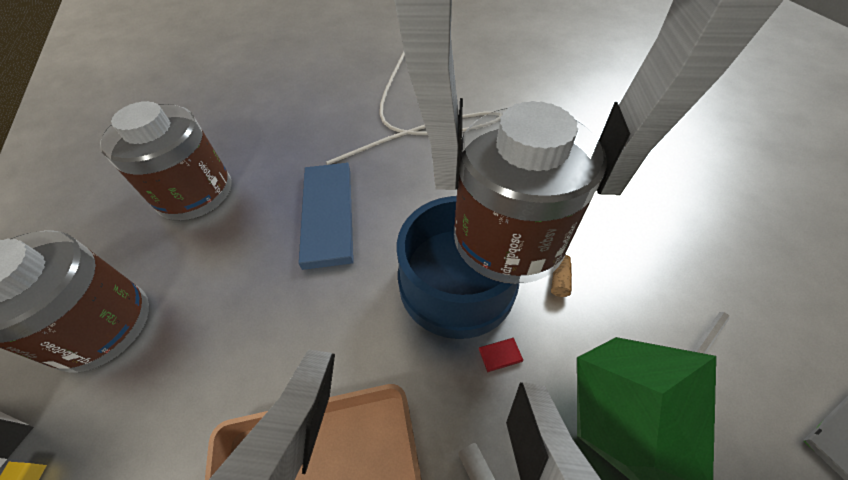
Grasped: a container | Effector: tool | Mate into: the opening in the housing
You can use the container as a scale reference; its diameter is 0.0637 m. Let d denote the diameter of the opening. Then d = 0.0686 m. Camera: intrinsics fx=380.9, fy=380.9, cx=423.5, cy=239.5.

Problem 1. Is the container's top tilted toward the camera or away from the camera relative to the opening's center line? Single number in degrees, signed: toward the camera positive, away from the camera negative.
-2
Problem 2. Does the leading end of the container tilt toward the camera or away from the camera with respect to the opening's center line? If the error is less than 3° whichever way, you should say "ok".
ok
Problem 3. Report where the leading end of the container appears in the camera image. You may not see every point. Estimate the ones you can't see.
[509, 237]
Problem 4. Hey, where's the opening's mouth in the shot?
[461, 244]
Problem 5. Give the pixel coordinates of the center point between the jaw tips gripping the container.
[524, 176]
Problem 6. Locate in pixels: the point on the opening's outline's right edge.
[518, 254]
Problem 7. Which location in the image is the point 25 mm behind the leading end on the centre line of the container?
[516, 209]
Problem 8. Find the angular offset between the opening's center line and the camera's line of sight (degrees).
35°
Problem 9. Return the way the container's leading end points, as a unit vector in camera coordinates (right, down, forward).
[0.02, 0.60, 0.80]
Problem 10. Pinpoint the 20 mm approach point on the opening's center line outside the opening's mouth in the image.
[463, 223]
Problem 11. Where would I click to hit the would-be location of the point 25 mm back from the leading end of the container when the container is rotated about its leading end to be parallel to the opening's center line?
[516, 210]
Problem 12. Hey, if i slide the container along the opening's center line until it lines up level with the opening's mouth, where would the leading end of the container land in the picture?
[506, 247]
